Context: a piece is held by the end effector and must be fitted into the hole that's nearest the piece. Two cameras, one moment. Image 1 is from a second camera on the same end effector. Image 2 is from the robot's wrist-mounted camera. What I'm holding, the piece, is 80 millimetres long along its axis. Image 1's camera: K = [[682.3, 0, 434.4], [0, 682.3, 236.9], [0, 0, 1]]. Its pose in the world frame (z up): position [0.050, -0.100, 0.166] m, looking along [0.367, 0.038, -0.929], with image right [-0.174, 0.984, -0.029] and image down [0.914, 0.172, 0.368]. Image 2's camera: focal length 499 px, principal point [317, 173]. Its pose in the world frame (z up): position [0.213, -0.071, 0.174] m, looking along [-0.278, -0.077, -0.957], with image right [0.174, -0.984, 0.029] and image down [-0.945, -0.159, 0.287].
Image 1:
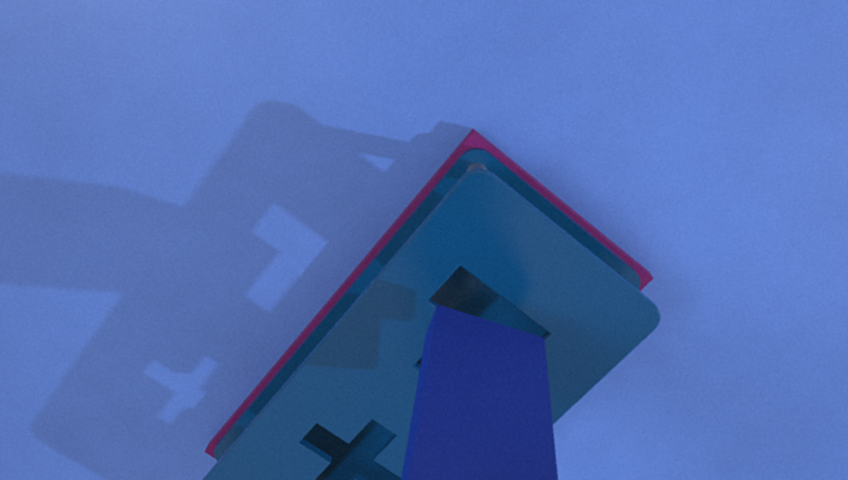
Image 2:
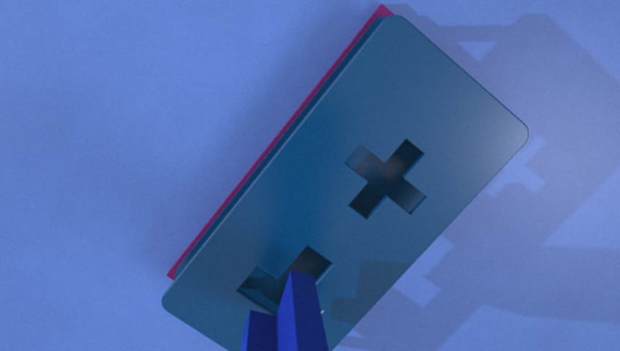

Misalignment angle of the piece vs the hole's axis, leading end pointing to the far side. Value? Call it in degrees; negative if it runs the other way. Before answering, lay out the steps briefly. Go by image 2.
If it were straight, the piece would be seen about 32° from end-on
It's seen about 27° from end-on
Its rear end leans 32 - 27 = 5° to the near side, so its leading end points to the far side
Answer: 5
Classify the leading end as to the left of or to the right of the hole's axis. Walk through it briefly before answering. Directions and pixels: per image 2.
Leading end at [290, 306], hole at [294, 284]
Gap along the axis ≈ 11.3 mm
Pushed straight in, it lands at [291, 288]
Its miss has a component of 2.8 px left
Scale that way ≈ 3.01 px/mm
Offset = 2.8 / 3.01 = 0.9 mm
Answer: Left
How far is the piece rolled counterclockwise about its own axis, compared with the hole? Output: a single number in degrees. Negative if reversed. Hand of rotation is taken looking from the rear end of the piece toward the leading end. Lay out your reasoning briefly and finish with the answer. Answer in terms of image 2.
Across its leading end, its midline runs from [256, 298] to [324, 314]
Matched to the hole, that would run from [262, 287] to [318, 325]
So it's rolled about 21° counterclockwise
Answer: 21
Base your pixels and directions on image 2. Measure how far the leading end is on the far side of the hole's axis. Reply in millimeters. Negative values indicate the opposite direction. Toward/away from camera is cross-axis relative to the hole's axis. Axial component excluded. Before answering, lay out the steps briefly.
Image 2: leading end at [290, 306], hole at [294, 284]
Image 1: leading end at [473, 361], hole at [467, 340]
Let g be the gap along the axis, d the offset away from image 2's camera, and s the offset to the right in image 2
s ≈ -0.9 mm
In image 2 it looks 6.7 mm out along the axis: 0.49 g + 0.87 d = 6.7
In image 1 it looks 4.6 mm out along the axis: 0.5 g - 0.86 d - 0.08 s = 4.6
Solving: g = 11.3 mm, d = 1.3 mm
Answer: 1.3
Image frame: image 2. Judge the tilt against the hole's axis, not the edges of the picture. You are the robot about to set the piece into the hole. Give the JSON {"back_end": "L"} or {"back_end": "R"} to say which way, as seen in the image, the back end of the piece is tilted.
{"back_end": "R"}
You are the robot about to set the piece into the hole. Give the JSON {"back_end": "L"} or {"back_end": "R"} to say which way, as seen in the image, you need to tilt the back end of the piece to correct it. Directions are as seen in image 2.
{"back_end": "L"}
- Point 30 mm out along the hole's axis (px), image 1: [469, 418]
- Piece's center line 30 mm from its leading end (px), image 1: [466, 461]
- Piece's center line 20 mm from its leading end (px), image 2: [293, 340]
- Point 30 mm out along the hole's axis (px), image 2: [292, 339]
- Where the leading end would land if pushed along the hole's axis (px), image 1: [471, 335]
